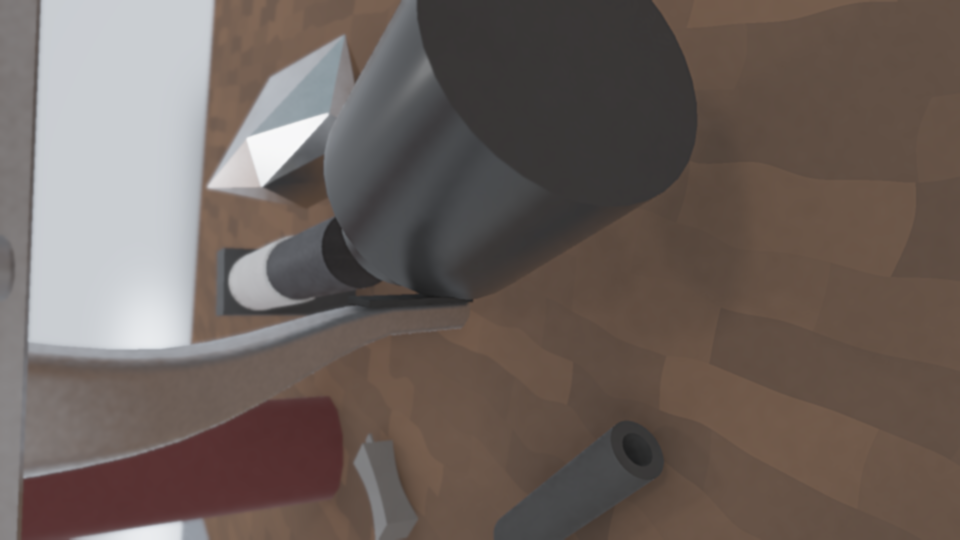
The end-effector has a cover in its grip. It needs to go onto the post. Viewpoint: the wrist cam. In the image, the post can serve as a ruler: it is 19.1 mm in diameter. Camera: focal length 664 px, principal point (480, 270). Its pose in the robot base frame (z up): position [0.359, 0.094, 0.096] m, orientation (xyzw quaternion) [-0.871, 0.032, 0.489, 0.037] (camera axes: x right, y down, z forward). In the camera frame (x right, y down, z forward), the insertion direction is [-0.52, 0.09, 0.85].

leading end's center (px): (401, 227)
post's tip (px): (360, 248)
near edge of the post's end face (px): (323, 260)
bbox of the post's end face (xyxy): [321, 209, 396, 288]
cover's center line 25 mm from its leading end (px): (454, 172)
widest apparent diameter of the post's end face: 80 px
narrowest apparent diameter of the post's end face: 74 px
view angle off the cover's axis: 31°
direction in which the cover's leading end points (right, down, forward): [-0.46, 0.32, 0.83]
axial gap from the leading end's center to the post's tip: 28.4 mm
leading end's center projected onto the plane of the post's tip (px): (351, 244)
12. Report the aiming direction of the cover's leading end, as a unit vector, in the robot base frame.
[-0.97, -0.23, -0.05]
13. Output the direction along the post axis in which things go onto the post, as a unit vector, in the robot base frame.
[-1.00, 0.00, 0.00]
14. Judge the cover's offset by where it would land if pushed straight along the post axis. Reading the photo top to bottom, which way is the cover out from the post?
Toward the top
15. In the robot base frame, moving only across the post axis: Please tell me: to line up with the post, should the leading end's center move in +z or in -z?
-z
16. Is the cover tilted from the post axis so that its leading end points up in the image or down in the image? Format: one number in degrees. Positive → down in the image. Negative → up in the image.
+13
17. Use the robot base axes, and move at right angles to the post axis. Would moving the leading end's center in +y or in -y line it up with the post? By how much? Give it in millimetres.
0.8 mm -y
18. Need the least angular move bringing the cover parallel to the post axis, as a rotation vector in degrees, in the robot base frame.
[0, 3, -13]
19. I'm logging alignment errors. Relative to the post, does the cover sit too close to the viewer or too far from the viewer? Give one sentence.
It sits too close to the viewer.
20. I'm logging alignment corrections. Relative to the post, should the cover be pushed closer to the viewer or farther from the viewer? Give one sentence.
It should be pushed farther from the viewer.
